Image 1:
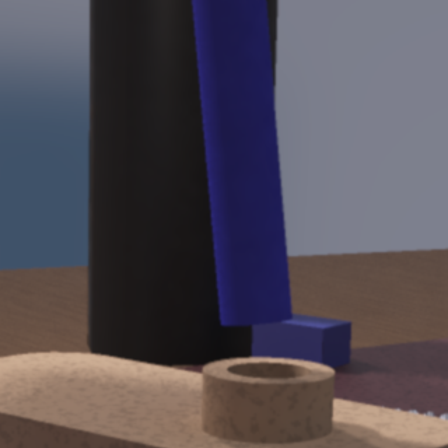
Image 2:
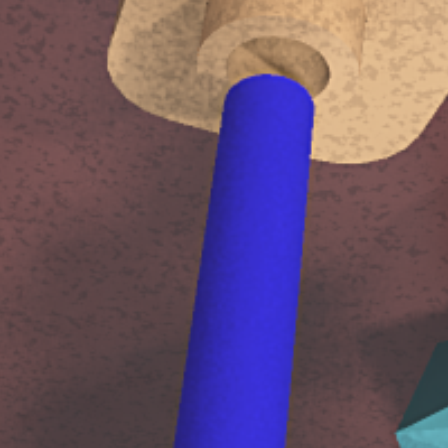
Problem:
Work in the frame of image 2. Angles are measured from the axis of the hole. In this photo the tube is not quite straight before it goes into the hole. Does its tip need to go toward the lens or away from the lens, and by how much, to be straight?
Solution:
Toward the lens, 8°

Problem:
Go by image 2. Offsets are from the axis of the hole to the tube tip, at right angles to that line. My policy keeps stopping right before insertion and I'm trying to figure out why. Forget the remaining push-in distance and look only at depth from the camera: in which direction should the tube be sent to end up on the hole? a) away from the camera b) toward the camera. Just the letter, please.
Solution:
a
